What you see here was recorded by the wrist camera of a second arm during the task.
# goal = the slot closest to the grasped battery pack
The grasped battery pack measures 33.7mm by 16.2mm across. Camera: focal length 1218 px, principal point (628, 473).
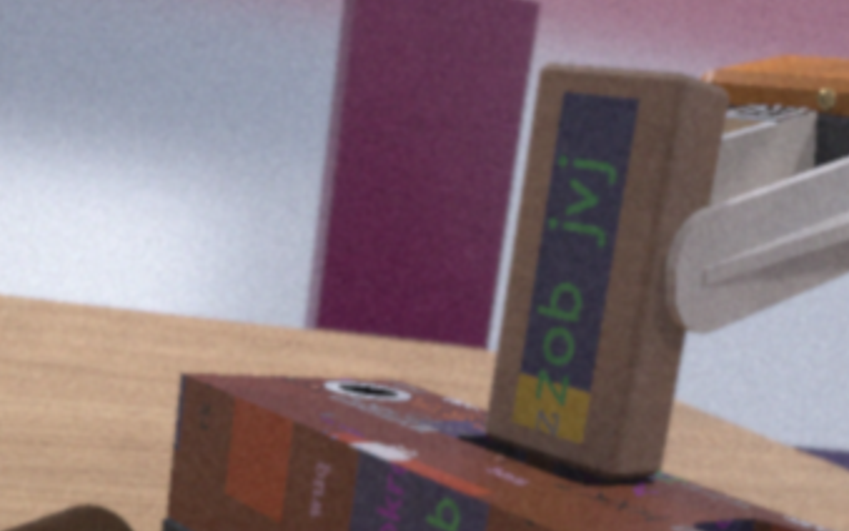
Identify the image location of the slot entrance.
(553, 458)
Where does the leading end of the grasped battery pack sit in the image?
(570, 457)
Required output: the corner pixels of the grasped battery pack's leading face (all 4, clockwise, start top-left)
(488, 438), (534, 437), (654, 475), (610, 479)
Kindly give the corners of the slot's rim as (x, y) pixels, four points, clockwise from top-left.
(446, 434), (526, 434), (665, 483), (586, 488)
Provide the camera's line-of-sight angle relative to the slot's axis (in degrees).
79.0
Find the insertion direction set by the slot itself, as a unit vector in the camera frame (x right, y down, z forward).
[-0.17, 0.97, 0.19]
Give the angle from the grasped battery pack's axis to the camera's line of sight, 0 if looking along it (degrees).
79.2
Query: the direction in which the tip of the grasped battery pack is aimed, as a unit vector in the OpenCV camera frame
[-0.17, 0.97, 0.19]
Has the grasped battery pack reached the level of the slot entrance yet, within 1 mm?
yes
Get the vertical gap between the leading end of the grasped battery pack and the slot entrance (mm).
0.1
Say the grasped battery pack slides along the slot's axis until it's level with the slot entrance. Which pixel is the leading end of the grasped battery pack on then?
(570, 457)
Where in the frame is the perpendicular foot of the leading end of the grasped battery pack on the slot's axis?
(553, 458)
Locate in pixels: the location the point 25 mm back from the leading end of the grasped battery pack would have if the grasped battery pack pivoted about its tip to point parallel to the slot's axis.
(591, 327)
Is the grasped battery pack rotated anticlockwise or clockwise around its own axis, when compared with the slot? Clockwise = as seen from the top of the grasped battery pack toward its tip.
anticlockwise
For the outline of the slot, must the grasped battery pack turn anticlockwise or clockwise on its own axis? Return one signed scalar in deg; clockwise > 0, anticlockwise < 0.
5.0
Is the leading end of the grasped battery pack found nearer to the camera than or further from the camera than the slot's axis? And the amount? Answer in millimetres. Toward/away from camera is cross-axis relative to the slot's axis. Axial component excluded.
Can't tell exactly from this view: somewhere between 5.0 mm nearer and 6.0 mm further. A closer look or another angle would help.
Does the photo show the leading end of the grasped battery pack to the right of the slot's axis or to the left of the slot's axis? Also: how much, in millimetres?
3.0 mm right
